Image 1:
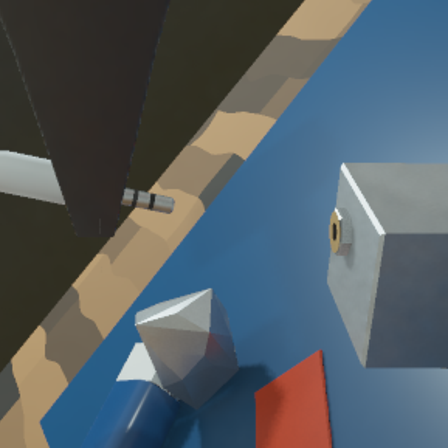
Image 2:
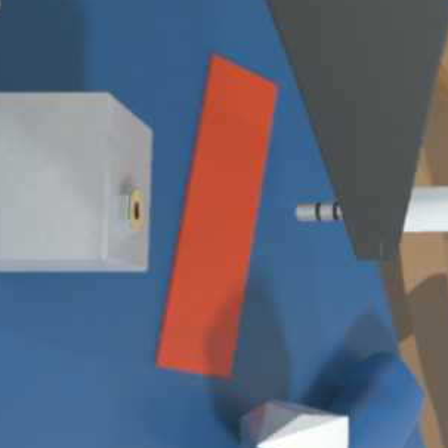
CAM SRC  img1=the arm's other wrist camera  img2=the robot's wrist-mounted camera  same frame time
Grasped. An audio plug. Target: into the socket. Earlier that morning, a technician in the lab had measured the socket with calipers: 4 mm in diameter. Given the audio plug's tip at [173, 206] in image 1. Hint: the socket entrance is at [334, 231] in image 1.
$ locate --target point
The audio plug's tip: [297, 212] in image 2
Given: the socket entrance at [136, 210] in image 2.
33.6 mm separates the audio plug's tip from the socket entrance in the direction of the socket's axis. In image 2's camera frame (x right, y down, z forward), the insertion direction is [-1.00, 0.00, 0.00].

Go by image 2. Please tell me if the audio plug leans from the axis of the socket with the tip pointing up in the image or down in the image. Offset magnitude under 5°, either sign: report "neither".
neither
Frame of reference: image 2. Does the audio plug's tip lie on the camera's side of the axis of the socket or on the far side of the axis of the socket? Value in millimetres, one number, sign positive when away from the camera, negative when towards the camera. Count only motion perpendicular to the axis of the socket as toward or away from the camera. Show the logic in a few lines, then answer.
Image 2: tip at [297, 212], socket at [136, 210]
Image 1: tip at [173, 206], socket at [334, 231]
Let g be the gap along the axis, d the offset away from image 2's camera, and s the offset downward in image 2
s ≈ 0.3 mm
In image 2 it looks 30.7 mm out along the axis: 0.96 g + 0.28 d = 30.7
In image 1 it looks -5.3 mm across the axis (down is positive): 0.95 d - 0.33 s = -5.3
Solving: g = 33.6 mm, d = -5.5 mm
=> -5.5
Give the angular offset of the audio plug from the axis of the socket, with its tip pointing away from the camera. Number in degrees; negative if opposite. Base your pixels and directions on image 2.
+12
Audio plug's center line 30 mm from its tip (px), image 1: [29, 176]
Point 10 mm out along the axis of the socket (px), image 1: [286, 231]
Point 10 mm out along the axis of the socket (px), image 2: [185, 210]
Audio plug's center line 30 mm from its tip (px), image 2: [446, 208]
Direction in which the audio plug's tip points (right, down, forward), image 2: [-0.98, 0.02, 0.22]
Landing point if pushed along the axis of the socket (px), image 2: [128, 212]
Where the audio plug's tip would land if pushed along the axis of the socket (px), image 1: [336, 206]
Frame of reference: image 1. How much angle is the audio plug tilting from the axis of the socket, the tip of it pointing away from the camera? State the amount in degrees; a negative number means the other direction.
+5
